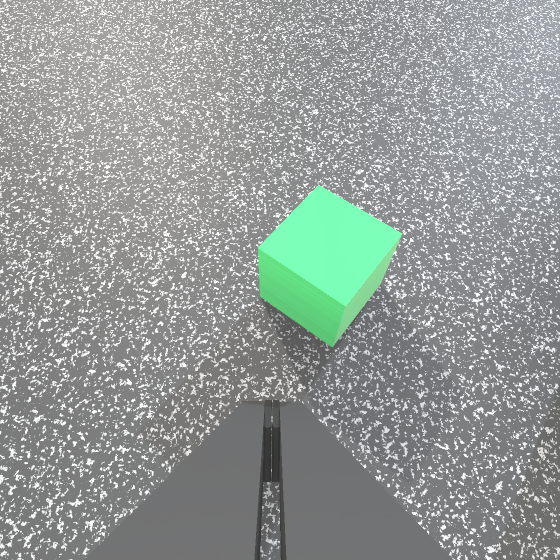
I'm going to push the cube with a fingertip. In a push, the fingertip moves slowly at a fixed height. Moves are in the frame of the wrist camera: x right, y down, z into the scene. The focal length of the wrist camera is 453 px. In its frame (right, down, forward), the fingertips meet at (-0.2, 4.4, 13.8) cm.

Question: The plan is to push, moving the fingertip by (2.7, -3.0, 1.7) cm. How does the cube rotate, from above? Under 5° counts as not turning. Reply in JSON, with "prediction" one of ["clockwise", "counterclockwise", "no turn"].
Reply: {"prediction": "counterclockwise"}
